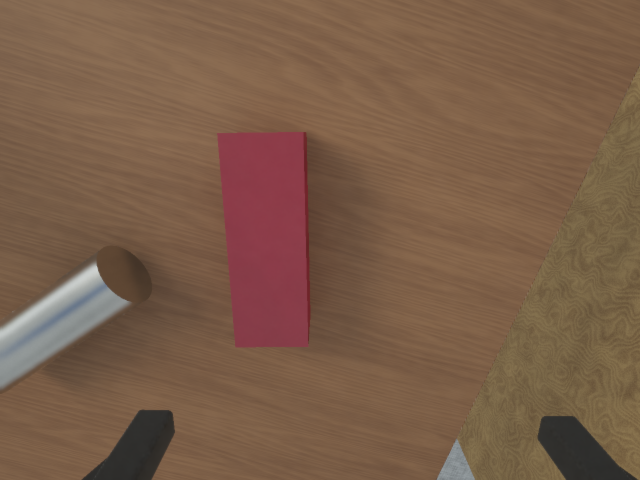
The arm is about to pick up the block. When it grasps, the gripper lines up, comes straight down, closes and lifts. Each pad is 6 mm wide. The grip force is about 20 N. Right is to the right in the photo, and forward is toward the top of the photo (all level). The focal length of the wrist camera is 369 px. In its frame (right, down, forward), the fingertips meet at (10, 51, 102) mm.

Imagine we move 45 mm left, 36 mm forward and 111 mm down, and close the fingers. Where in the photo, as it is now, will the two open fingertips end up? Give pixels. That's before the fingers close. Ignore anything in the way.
(164, 213) and (350, 215)

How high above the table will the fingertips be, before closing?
19 mm

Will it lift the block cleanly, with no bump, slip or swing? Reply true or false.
true
